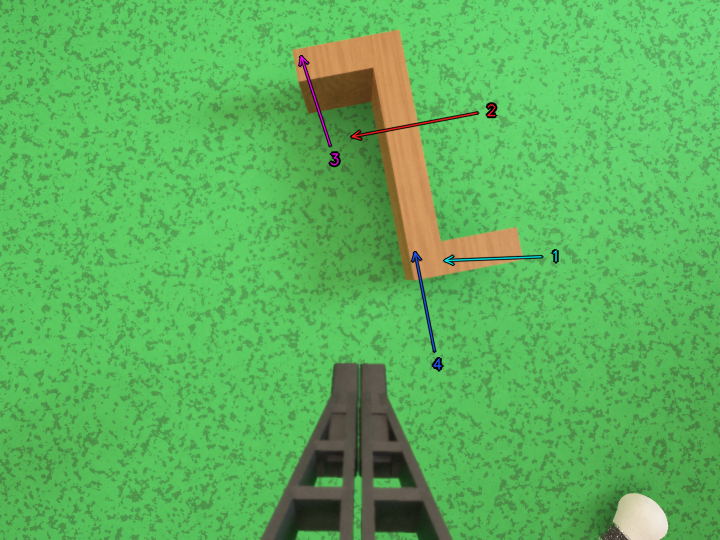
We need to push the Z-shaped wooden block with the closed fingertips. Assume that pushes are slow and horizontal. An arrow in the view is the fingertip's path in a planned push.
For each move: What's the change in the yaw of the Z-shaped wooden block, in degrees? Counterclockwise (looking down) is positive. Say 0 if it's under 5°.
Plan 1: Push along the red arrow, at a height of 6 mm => 19
